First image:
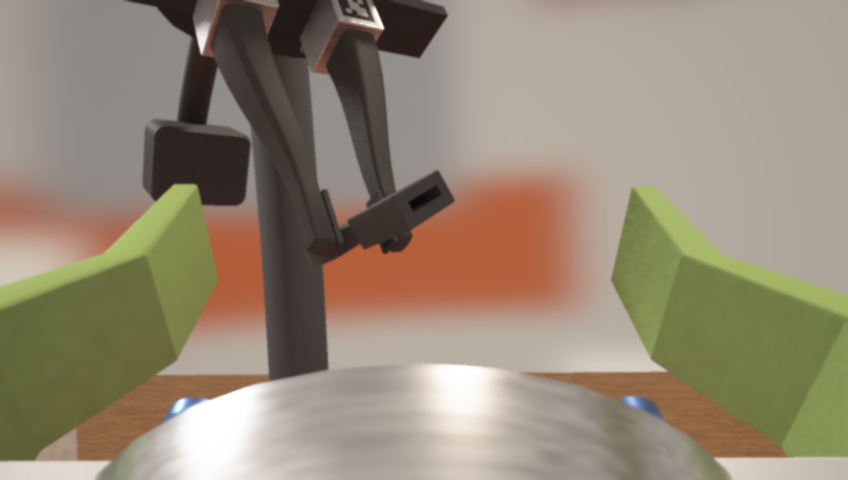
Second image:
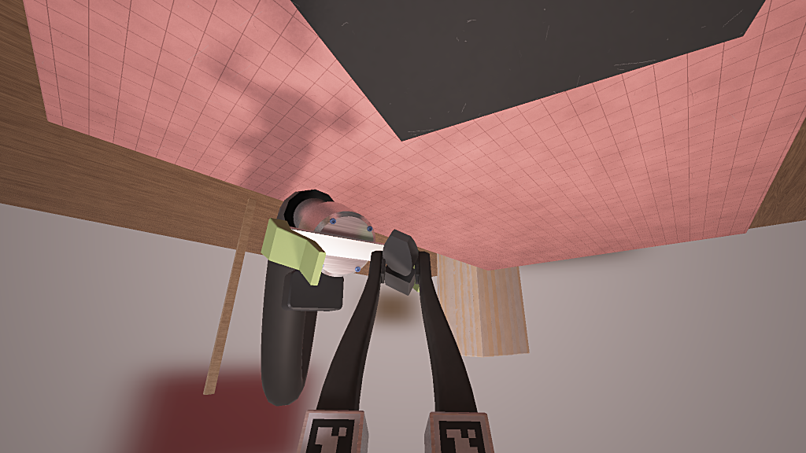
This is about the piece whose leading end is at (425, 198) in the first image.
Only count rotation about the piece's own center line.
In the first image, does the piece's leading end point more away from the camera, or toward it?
toward
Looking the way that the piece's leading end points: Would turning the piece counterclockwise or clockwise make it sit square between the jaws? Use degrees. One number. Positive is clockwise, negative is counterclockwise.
-26
